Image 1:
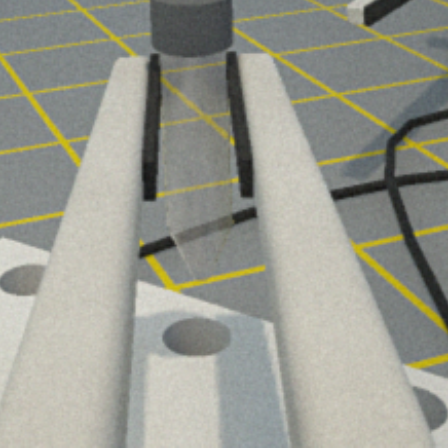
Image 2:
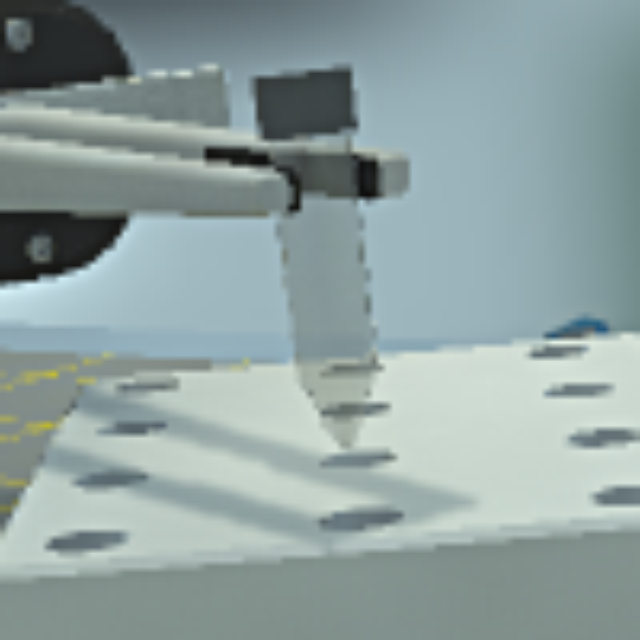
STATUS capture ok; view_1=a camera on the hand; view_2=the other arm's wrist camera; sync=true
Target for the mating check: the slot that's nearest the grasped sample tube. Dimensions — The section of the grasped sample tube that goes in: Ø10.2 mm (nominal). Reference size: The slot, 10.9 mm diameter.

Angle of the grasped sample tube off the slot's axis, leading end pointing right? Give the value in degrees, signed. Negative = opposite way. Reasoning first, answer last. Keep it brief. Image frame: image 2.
Leading end at (346, 443)
30 mm back along its center line: (317, 206)
If it were straight, that would be at (325, 206)
The difference has a component of 8.0 px left
At about 8.09 px/mm, that's 8.0 / 8.09 = 1.0 mm
Its back end leans asin(1.0 / 30) = 2° that way, so its leading end points right
Answer: +2

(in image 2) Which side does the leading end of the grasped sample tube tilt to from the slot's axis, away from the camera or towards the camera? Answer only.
Towards

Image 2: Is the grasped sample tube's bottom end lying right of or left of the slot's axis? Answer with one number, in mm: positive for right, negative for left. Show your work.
Leading end at (346, 443), slot at (360, 519)
Gap along the axis ≈ 10.0 mm
Pushed straight in, it lands at (352, 521)
Its miss has a component of 7.6 px left
Scale that way ≈ 7.92 px/mm
Offset = 7.6 / 7.92 = 1.0 mm
Answer: -1.0

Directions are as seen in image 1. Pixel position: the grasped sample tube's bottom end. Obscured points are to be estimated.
(201, 276)

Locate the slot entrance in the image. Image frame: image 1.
(197, 336)

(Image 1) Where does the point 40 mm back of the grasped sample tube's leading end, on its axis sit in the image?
(192, 34)

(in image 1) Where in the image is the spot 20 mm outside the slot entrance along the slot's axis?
(192, 216)

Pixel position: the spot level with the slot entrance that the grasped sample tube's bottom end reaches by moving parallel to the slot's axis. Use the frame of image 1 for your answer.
(204, 336)
